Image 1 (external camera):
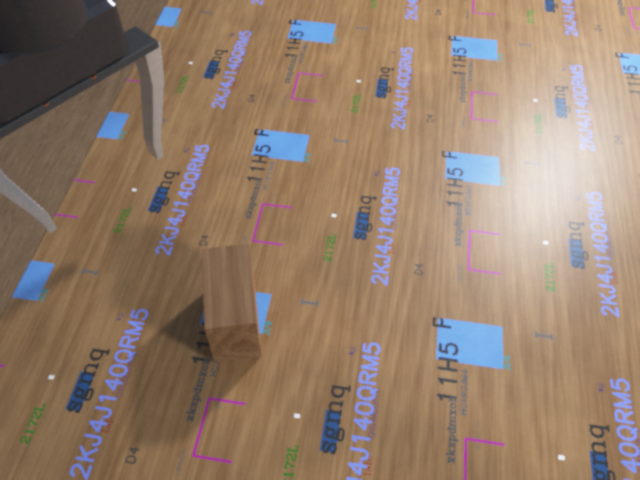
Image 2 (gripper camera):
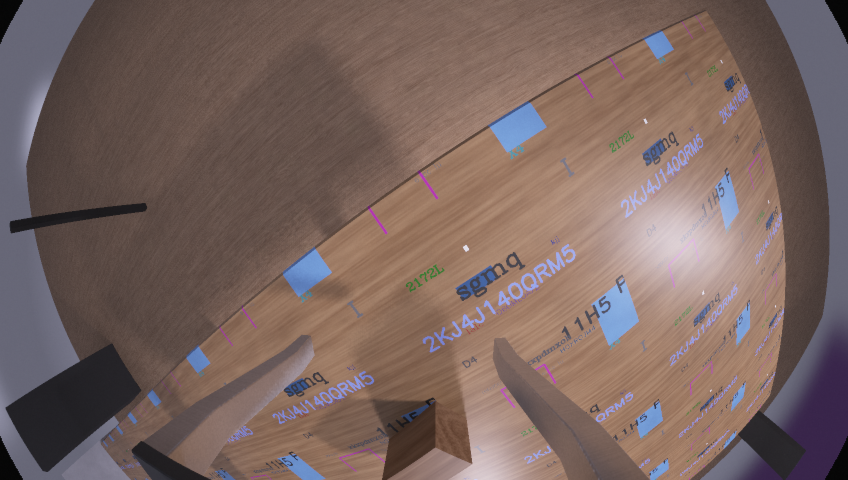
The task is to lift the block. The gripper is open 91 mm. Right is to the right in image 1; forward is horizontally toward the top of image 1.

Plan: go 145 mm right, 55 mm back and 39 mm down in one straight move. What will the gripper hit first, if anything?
The block
